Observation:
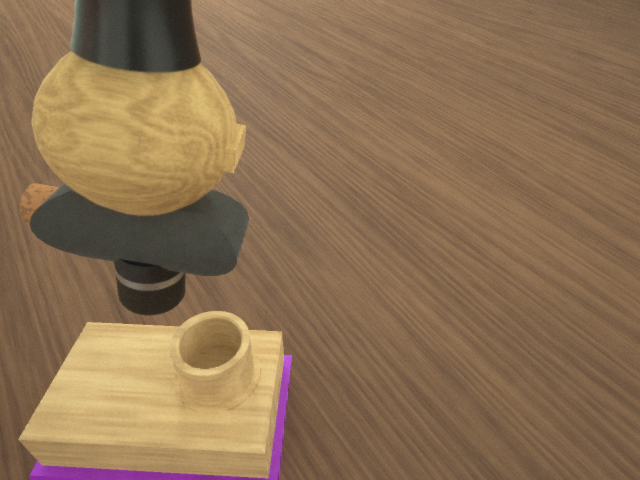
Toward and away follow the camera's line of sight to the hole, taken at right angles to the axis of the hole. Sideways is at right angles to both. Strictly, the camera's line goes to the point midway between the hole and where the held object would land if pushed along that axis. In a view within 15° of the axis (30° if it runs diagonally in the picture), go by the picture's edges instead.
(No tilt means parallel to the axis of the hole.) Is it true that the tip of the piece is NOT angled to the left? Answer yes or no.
no

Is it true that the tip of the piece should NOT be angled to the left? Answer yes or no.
yes

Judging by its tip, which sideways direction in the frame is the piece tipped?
Left

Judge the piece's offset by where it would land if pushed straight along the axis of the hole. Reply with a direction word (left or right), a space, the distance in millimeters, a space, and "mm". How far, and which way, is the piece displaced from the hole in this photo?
left 12.2 mm

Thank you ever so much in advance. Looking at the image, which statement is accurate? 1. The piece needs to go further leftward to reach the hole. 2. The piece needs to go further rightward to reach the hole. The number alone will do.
2

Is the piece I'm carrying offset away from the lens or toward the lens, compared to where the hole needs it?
It's offset away from the lens.

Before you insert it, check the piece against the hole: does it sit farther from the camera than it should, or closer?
Farther

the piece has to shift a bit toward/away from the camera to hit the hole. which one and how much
toward, 14.3 mm
